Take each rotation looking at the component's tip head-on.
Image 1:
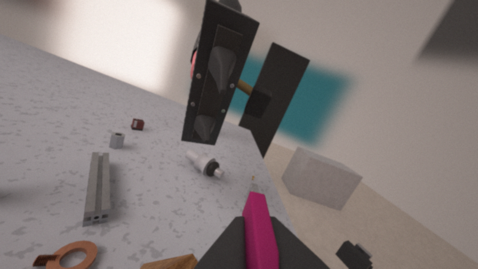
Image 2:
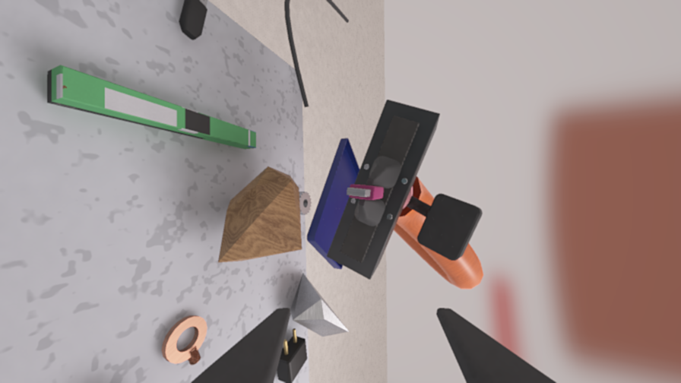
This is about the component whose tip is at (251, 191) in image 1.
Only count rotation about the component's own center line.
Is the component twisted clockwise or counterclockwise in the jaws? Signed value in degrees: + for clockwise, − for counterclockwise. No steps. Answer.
-16
